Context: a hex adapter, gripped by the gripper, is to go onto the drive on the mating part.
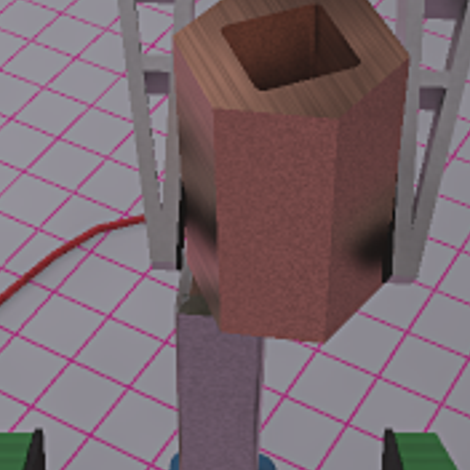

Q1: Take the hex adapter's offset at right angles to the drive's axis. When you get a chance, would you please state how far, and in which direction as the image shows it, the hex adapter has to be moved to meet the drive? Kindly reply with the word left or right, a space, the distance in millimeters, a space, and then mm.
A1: left 9 mm
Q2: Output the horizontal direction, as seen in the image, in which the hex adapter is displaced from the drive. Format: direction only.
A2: right
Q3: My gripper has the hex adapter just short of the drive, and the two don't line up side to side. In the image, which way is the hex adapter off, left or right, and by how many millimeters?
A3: Right, 9 mm
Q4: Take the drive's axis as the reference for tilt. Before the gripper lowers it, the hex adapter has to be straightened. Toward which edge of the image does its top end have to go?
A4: Right
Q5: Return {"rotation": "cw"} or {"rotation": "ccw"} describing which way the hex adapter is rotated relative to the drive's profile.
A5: {"rotation": "ccw"}
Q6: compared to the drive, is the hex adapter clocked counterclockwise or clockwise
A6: counterclockwise
